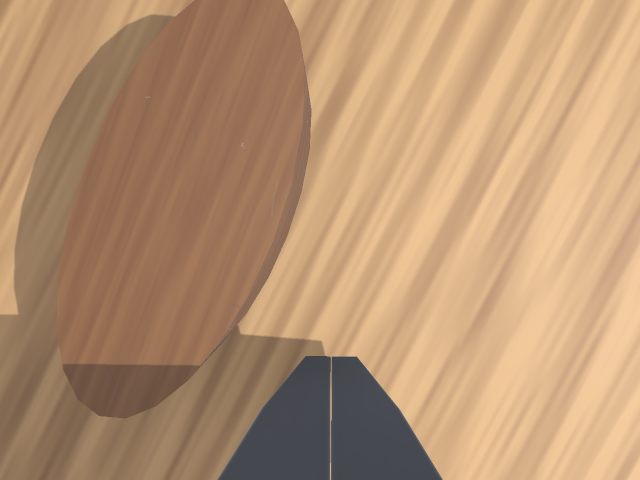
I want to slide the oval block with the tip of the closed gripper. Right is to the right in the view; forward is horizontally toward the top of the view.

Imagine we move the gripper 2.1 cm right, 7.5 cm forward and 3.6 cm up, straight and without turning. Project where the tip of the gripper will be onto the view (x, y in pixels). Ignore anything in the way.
[437, 57]

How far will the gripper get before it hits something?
All the way

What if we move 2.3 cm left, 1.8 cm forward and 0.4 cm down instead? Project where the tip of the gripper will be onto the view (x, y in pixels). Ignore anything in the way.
[250, 304]
